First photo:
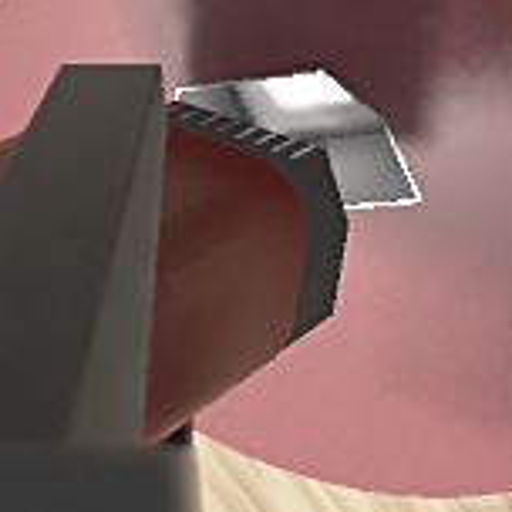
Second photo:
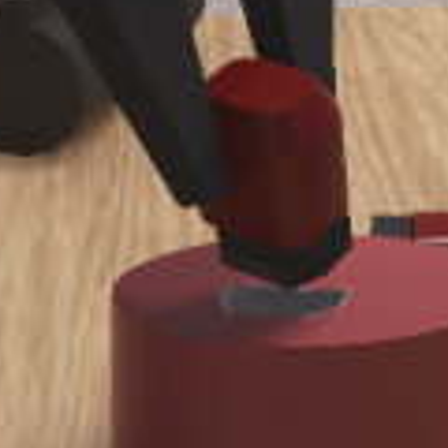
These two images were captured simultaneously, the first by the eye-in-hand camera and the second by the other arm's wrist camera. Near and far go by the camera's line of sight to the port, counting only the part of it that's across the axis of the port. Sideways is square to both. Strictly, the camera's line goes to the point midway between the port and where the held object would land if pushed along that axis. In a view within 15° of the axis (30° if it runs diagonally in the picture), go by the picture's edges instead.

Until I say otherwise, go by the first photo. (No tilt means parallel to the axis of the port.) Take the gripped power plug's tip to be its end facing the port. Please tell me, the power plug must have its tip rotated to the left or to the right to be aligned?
To the left.
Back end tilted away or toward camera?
toward
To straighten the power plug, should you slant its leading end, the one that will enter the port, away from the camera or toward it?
toward
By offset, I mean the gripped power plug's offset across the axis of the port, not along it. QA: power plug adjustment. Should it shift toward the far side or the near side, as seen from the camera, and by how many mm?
Far side, 0.9 mm
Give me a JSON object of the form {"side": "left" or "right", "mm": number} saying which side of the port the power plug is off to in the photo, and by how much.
{"side": "left", "mm": 0.9}
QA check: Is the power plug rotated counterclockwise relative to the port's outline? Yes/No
No
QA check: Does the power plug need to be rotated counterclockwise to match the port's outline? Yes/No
Yes
